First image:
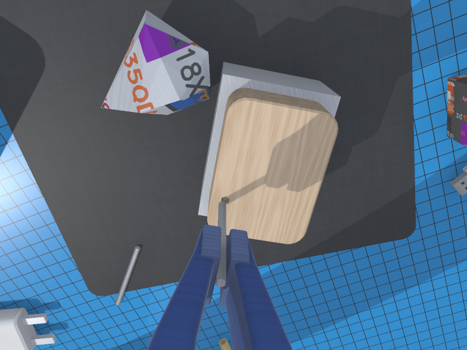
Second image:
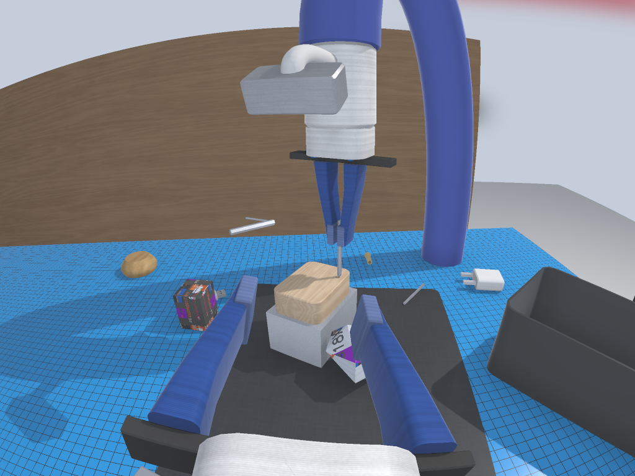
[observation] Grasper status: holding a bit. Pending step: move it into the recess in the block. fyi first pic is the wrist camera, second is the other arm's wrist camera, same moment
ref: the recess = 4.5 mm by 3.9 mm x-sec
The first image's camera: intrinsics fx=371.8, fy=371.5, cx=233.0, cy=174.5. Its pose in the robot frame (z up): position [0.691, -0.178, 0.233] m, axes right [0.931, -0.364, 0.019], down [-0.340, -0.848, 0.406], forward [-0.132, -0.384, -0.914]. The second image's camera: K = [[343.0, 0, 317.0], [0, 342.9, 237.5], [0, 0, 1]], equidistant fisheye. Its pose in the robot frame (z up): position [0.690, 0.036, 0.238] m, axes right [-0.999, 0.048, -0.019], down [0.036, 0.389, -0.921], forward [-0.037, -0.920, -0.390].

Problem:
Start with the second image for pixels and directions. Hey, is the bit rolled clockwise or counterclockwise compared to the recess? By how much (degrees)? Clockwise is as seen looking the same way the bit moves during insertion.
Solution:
Unclear from this view: somewhere between 23° clockwise and 9° counterclockwise. I'd look again from closer, or from another side.
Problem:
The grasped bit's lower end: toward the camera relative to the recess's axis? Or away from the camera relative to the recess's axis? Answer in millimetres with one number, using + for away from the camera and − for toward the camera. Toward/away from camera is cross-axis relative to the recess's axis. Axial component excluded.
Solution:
1.2
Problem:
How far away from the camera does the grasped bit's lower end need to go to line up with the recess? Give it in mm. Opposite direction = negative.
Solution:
-1.2
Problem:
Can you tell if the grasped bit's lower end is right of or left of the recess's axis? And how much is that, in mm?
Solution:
Right, 1.8 mm
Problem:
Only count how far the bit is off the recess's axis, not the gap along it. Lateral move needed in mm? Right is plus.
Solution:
-1.8 mm
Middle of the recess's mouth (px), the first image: (225, 200)
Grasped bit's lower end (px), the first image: (222, 204)
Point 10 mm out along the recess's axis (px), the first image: (225, 210)
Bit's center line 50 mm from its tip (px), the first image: (221, 269)
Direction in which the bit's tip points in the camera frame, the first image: [-0.02, -0.41, 0.91]
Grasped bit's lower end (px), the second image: (339, 275)
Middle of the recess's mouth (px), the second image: (337, 277)
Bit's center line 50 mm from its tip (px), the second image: (339, 228)
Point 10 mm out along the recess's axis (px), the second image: (337, 268)
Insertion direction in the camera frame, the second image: [0.02, 0.92, 0.39]
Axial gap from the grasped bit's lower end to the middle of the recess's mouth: 1.2 mm
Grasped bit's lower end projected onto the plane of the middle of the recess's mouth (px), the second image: (339, 276)
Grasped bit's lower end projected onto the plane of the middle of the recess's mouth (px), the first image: (222, 203)
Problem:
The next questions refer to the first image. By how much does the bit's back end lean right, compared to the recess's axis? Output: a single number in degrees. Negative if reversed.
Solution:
0
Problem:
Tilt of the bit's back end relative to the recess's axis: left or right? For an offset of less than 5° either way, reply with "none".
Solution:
none
